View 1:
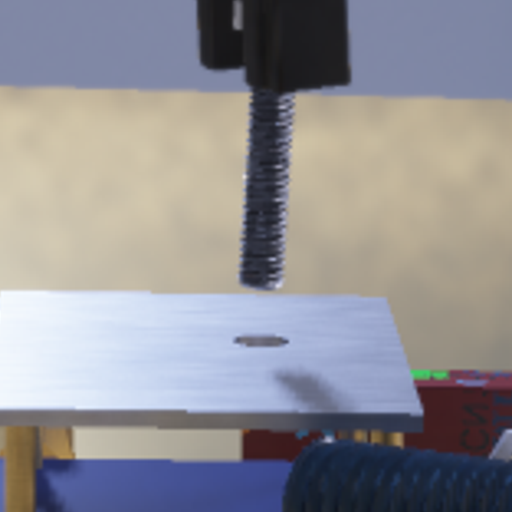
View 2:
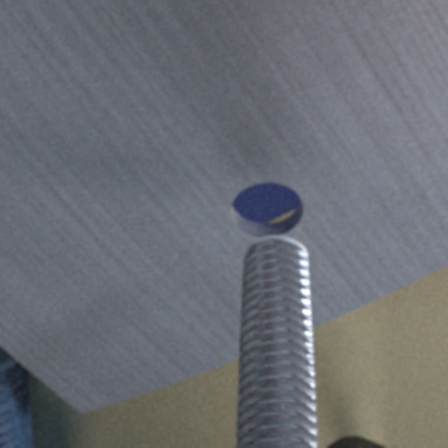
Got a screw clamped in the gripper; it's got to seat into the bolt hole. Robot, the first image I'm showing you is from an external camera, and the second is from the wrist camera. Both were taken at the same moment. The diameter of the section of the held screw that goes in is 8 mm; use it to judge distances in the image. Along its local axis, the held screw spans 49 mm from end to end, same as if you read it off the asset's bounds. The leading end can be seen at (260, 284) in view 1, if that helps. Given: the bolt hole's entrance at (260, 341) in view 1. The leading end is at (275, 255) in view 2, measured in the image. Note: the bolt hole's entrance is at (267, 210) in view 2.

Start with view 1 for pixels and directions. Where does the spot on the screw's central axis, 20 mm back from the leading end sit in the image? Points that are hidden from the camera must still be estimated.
(267, 169)
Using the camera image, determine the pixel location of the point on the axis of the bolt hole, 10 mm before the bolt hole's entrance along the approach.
(262, 283)
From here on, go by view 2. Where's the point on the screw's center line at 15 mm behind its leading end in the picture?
(276, 355)
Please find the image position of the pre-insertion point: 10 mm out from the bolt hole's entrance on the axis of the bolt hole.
(271, 262)
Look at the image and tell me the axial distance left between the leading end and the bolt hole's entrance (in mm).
9.6
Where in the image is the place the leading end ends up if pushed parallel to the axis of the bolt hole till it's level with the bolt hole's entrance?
(271, 206)
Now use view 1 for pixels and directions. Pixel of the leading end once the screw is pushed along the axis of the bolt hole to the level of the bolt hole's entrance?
(259, 339)
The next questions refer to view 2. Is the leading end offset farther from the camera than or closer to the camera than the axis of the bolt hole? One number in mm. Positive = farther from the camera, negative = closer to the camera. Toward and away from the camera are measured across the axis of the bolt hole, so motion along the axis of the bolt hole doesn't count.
-0.6
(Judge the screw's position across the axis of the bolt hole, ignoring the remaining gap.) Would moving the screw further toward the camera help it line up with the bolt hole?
No
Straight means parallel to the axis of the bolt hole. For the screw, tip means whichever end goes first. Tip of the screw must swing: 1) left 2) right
1
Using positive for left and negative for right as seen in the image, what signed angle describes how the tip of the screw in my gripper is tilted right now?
-4°
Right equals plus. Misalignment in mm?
0.6 mm
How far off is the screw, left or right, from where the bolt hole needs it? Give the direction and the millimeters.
0.6 mm right
